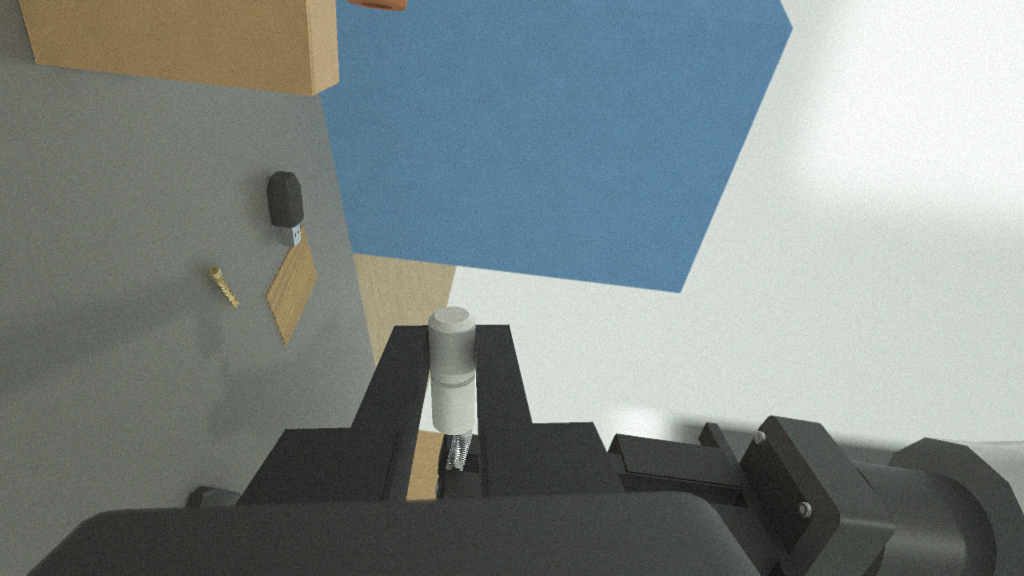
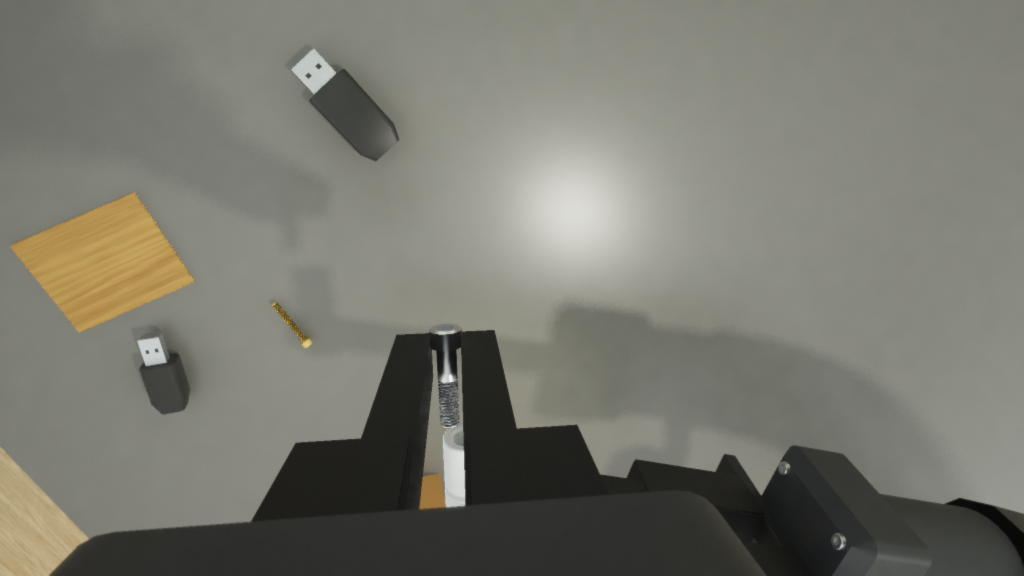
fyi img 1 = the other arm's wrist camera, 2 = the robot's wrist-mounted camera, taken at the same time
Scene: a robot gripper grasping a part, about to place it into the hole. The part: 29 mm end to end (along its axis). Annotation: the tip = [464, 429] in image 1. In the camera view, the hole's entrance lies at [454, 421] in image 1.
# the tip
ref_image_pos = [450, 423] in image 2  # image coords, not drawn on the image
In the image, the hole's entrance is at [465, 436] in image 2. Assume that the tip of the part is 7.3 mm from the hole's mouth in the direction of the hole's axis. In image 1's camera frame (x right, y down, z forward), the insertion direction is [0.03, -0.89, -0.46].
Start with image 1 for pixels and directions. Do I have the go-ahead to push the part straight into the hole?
No. Tilt the part's tail end 12 degrees right, pivoting on its tip. Move the part 3.2 mm left and 4.2 mm toward the camera. Then push it straight in.
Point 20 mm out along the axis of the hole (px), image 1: [455, 469]
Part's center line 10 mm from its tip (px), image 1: [458, 452]
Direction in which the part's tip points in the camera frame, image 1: [0.23, -0.86, -0.45]
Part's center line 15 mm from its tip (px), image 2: [447, 375]
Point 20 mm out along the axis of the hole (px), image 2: [463, 380]
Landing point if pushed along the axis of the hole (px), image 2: [450, 443]
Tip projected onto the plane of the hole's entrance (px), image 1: [464, 412]
